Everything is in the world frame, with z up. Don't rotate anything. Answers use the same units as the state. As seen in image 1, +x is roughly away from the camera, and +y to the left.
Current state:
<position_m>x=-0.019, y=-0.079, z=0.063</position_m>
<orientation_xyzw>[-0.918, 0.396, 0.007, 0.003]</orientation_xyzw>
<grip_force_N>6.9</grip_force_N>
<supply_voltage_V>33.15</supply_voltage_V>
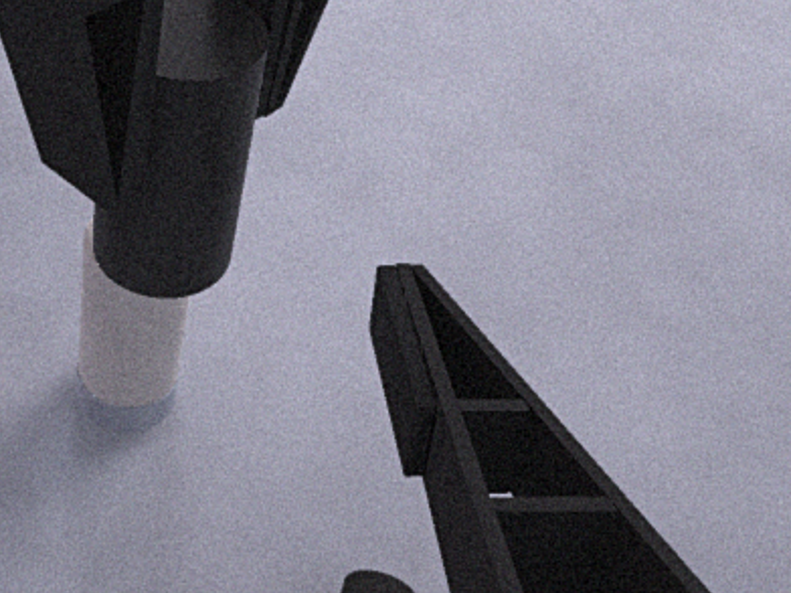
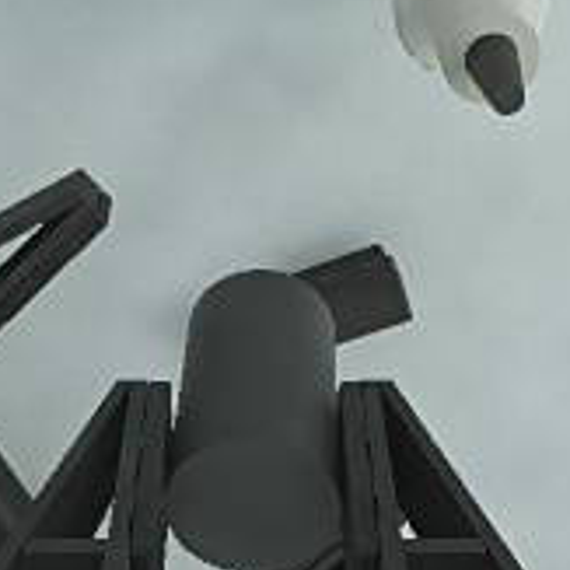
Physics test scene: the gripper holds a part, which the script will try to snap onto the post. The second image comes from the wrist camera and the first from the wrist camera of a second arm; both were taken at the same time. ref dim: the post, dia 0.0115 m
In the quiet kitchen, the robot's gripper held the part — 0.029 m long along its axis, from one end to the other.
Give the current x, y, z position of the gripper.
x=-0.019, y=-0.079, z=0.063

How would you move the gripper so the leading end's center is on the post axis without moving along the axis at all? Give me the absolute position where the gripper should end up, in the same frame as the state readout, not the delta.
x=0.016, y=-0.080, z=0.063
